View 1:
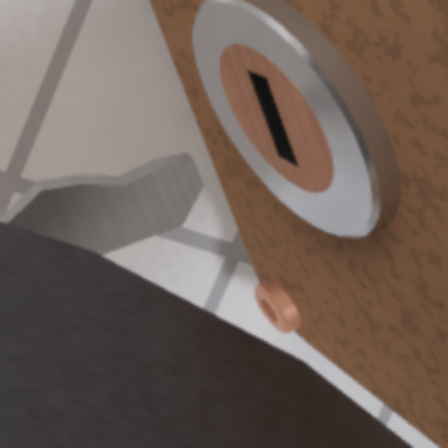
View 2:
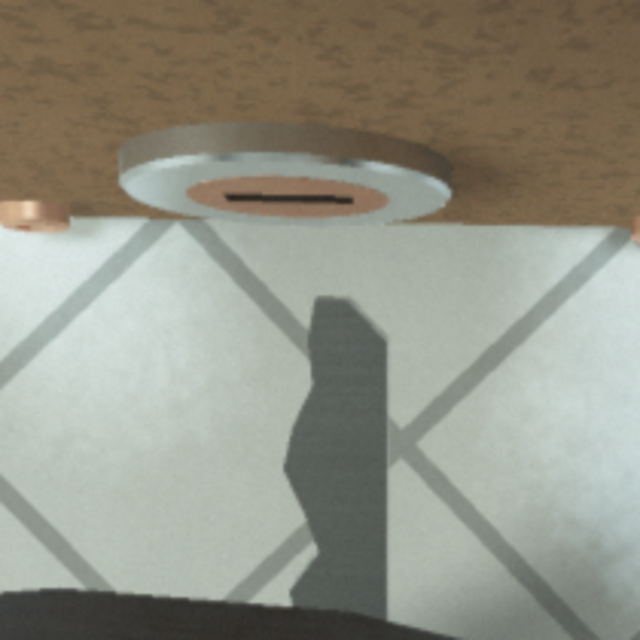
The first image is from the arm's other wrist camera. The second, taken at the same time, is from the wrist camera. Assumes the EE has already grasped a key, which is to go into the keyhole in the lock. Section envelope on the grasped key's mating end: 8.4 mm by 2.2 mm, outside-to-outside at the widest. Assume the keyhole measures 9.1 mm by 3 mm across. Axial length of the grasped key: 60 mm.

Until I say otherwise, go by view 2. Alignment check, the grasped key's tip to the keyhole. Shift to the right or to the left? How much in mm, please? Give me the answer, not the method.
Left, 3.2 mm

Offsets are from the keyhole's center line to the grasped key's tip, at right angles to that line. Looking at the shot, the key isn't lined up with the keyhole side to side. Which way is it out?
Right

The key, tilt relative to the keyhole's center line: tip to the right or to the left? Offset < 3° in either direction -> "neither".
neither

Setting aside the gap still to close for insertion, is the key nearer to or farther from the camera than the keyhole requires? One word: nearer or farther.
farther

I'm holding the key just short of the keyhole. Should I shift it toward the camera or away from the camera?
I should shift it toward the camera.

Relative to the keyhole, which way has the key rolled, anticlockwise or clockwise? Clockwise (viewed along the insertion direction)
Anticlockwise

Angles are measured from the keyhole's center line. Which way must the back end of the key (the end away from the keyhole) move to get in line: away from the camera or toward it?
Toward it

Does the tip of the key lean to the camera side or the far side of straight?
It leans to the camera side, by 14°.
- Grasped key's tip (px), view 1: [195, 168]
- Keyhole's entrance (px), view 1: [273, 118]
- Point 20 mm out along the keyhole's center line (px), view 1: [70, 227]
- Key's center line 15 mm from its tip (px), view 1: [39, 228]
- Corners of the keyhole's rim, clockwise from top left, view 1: [246, 68], [267, 77], [300, 167], [278, 156]
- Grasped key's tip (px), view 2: [332, 298]
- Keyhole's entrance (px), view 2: [289, 198]
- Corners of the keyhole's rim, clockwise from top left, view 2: [221, 192], [352, 195], [353, 203], [228, 201]
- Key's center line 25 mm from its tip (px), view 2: [336, 602]
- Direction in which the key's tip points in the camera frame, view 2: [0.02, -0.95, -0.32]
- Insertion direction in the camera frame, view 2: [0.01, -1.00, -0.07]
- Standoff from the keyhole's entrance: 6.7 mm
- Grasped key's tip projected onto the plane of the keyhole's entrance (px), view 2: [332, 208]
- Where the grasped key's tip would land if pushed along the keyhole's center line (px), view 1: [259, 134]

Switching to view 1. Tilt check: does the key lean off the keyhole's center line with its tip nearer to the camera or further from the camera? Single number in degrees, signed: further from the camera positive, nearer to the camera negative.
-13

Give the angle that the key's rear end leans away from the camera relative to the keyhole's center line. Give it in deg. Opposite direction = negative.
13
